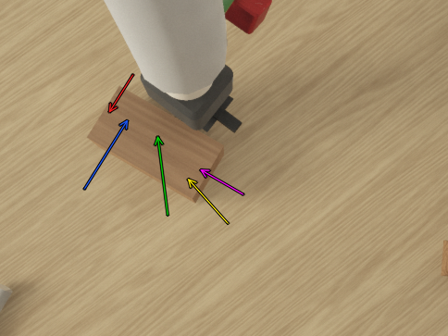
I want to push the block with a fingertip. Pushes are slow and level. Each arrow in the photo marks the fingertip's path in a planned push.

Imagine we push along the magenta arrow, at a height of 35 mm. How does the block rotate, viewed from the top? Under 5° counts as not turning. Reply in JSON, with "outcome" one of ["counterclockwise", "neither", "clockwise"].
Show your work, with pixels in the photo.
The push goes from (243, 194) to (201, 170).
In the photo, it goes mostly left.
The center of mass is at (158, 146).
The push's line passes through the center of mass.
Pushing left, through the center of mass, slides it with almost no turn.
Answer: {"outcome": "neither"}
